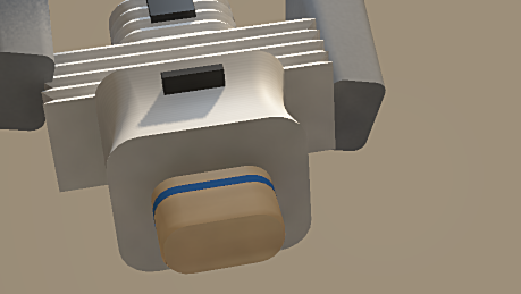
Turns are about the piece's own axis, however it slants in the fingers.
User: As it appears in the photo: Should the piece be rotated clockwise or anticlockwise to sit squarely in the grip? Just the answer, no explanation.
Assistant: Clockwise

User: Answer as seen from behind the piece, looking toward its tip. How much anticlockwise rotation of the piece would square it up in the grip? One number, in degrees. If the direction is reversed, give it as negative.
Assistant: 16

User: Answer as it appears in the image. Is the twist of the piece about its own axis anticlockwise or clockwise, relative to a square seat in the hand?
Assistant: Anticlockwise

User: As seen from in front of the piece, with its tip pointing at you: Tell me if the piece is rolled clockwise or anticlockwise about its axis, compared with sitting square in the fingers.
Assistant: Anticlockwise
